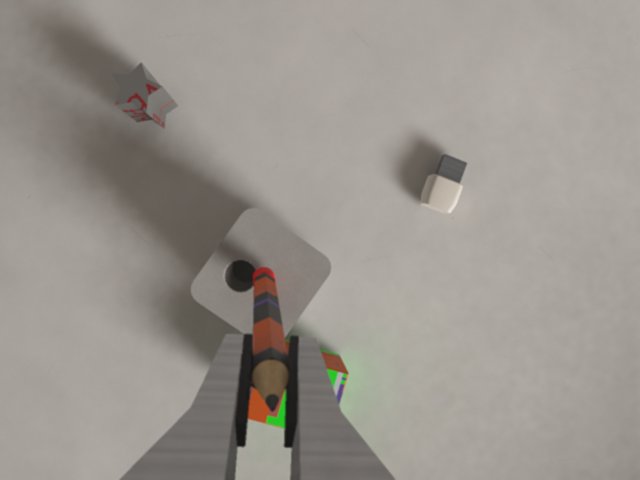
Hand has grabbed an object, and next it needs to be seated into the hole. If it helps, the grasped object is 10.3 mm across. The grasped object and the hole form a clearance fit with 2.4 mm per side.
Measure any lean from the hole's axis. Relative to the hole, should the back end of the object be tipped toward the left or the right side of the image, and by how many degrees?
Toward the left side, 2 degrees
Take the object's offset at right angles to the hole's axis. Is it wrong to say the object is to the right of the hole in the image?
No
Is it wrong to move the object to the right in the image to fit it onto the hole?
Yes
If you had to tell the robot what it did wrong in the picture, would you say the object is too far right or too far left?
I'd say it's too far right.
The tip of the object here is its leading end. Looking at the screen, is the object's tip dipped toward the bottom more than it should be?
No
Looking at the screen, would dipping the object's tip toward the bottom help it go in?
Yes
